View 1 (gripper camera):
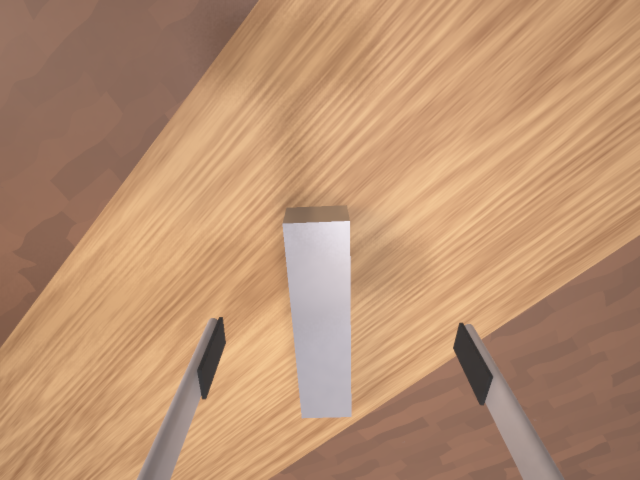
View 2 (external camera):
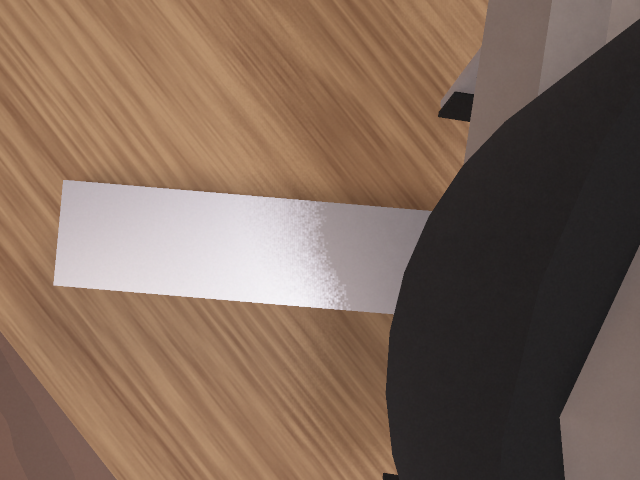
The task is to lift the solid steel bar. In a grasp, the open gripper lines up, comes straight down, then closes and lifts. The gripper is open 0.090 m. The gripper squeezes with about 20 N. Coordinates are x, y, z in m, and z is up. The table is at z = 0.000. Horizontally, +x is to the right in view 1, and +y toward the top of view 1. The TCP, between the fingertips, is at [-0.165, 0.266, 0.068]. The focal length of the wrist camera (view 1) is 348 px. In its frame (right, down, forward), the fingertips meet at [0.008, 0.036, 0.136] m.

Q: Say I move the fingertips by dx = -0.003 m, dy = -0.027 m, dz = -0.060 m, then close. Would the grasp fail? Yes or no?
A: No

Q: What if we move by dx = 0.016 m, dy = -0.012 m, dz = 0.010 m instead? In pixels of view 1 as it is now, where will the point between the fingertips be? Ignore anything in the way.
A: [383, 375]

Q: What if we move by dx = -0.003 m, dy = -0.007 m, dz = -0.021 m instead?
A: [331, 313]
